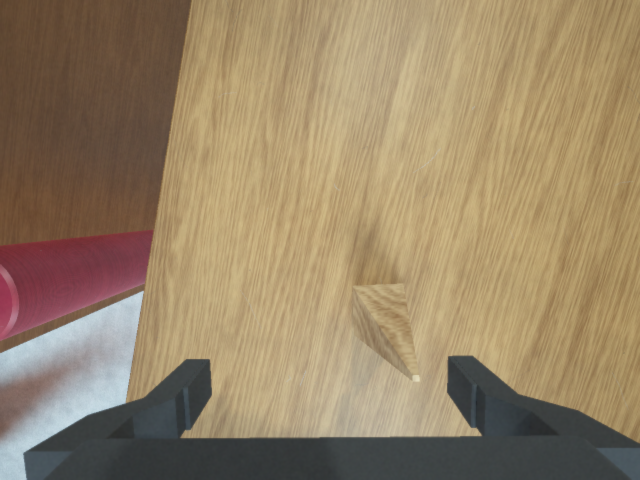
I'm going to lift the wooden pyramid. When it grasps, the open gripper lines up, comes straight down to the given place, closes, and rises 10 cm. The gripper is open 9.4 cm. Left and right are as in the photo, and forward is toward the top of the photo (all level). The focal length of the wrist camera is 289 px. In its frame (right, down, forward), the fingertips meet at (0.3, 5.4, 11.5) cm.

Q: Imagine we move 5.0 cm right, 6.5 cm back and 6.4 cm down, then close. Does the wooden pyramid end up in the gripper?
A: No.

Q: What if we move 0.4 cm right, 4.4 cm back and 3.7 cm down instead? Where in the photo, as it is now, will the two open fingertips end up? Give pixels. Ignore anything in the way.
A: (248, 414) and (422, 412)

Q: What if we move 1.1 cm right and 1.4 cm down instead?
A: (249, 358) and (459, 356)

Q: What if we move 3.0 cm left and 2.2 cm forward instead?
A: (135, 323) and (372, 319)

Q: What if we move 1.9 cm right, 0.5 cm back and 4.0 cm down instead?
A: (275, 342) and (450, 340)

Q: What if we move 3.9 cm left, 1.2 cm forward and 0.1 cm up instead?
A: (110, 348) and (348, 345)

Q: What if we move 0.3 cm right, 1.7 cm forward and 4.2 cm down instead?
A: (245, 303) and (420, 300)

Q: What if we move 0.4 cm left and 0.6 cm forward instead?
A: (201, 362) and (437, 359)

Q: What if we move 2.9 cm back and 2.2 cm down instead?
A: (231, 406) and (425, 405)
